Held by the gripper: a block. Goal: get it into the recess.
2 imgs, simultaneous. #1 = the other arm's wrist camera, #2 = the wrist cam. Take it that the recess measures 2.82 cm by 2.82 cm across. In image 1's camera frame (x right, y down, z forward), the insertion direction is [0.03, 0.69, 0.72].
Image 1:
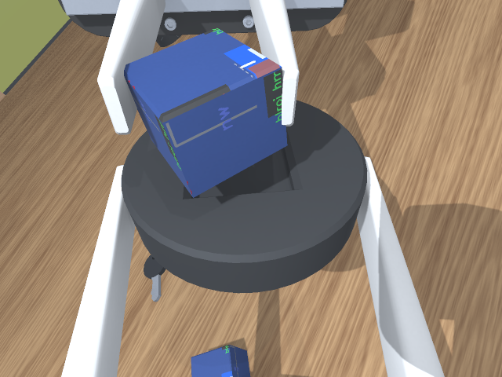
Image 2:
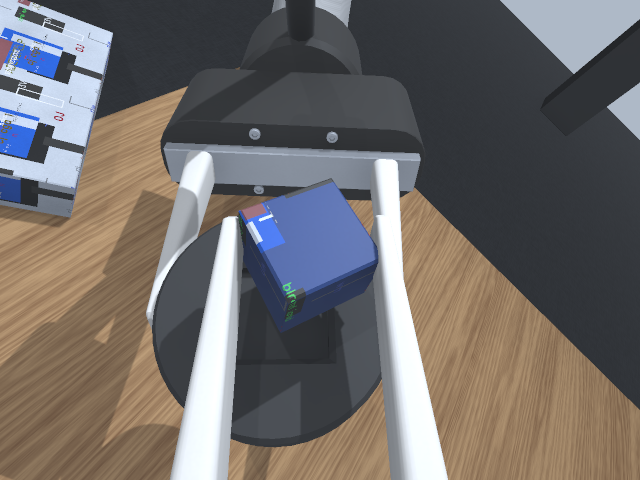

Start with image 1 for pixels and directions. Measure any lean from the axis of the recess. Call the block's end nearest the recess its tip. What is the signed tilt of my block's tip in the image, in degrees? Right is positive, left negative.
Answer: 6°
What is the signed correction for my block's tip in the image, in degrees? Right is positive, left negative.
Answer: -6°
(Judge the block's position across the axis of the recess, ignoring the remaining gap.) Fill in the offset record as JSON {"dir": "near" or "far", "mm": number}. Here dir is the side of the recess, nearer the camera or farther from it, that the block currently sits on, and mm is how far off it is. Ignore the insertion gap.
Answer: {"dir": "near", "mm": 6.9}
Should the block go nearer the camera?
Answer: No
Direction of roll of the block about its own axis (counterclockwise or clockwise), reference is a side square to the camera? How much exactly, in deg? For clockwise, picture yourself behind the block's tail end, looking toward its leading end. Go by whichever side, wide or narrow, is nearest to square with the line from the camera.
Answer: 19° counterclockwise
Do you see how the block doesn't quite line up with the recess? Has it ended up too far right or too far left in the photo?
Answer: It's ended up too far left.
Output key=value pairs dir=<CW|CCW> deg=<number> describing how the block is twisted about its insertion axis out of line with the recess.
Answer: dir=CCW deg=28
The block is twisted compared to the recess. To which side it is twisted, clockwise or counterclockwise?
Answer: Counterclockwise
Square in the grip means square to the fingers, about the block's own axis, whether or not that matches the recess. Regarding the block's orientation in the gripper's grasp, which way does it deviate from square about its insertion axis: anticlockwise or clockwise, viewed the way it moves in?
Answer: Anticlockwise
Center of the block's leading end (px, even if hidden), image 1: (216,144)
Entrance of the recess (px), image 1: (239,155)
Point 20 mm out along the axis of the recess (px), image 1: (235,94)
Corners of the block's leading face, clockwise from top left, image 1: (155,142), (232,104), (283,147), (195,196)
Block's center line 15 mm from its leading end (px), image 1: (202,94)
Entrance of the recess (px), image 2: (280,309)
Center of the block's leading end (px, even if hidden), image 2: (301,273)
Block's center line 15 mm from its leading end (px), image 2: (308,247)
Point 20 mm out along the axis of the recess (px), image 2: (278,283)
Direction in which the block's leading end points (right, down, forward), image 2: [-0.16, 0.49, 0.85]
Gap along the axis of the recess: 10.2 mm
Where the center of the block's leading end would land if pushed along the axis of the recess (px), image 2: (300,286)
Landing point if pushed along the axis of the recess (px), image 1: (220,173)
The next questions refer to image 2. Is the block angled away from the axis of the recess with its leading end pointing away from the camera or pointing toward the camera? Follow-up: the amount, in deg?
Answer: 1° toward
